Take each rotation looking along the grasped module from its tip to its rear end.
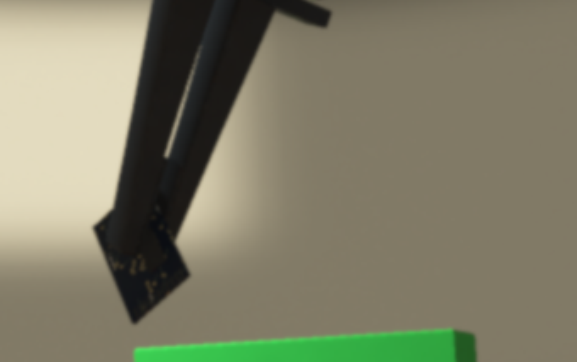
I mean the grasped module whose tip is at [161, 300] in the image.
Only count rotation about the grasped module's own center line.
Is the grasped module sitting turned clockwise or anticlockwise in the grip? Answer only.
clockwise

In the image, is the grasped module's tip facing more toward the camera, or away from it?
toward
